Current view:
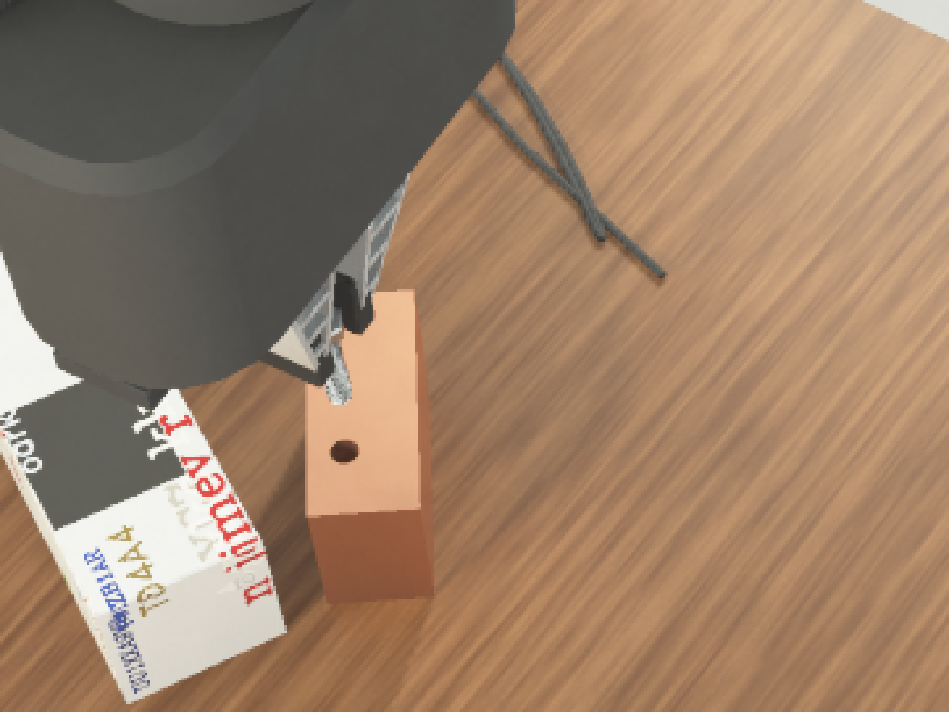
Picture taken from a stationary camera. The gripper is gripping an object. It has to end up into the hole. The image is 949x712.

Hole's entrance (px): [344, 451]
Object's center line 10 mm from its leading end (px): [334, 373]
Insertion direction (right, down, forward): [0.02, 0.53, 0.85]
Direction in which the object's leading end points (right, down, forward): [0.02, 0.39, 0.92]
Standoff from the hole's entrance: 26.1 mm
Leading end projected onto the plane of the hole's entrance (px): [353, 459]
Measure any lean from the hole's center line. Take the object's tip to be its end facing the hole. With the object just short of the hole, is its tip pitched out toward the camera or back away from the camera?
Back away from the camera
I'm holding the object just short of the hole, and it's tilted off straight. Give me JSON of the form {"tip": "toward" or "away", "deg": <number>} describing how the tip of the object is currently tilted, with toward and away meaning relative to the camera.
{"tip": "away", "deg": 9}
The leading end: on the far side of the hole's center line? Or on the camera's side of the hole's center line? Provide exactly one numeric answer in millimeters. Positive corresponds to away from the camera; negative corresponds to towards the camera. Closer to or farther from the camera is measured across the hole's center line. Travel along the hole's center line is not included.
-2.7
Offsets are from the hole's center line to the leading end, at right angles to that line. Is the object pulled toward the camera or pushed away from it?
pulled
